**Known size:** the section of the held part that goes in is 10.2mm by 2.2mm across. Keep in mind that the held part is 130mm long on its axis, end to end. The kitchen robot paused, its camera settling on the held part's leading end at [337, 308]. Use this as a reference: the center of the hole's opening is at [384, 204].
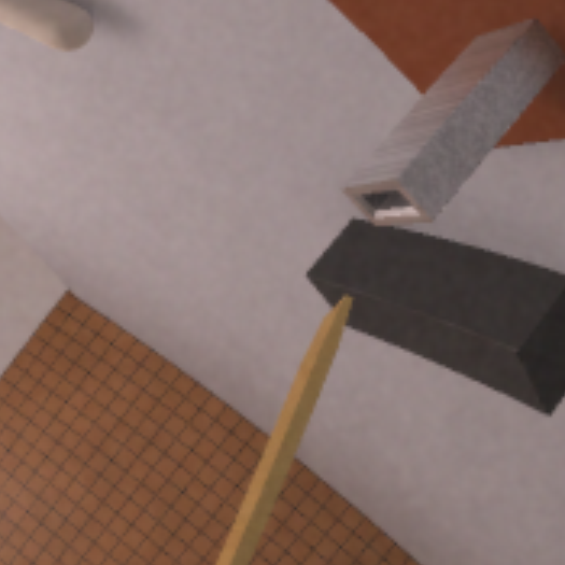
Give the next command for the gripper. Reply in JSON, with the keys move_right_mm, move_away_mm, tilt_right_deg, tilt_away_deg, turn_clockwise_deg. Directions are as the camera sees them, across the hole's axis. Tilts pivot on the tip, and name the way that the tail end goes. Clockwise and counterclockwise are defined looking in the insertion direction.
{"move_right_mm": -4.3, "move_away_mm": 1.0, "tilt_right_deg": -15, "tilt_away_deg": 10, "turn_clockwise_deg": 19}
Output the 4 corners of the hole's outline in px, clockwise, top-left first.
[358, 199], [397, 193], [412, 210], [372, 214]
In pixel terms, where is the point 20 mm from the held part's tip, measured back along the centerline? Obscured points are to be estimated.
[289, 428]
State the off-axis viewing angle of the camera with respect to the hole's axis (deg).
65
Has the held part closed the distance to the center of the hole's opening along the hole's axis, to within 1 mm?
No
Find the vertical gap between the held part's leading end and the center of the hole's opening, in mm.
18.7
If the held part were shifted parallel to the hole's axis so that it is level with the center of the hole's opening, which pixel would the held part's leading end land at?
[409, 221]
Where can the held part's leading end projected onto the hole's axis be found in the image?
[312, 290]
